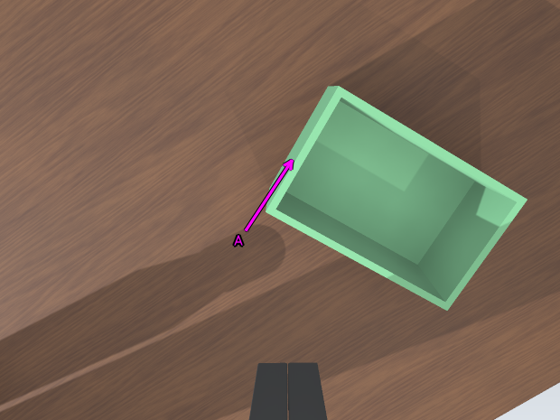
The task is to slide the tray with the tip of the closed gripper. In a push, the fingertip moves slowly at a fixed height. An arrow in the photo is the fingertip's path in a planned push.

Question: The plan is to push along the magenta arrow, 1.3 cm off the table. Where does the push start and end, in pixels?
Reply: From [246, 230] to [291, 160]

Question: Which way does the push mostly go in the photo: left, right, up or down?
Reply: up

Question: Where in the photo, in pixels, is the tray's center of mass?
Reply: [382, 191]

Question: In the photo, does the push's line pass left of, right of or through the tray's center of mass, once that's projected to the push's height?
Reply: Left of it

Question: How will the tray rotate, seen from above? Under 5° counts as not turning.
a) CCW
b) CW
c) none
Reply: b
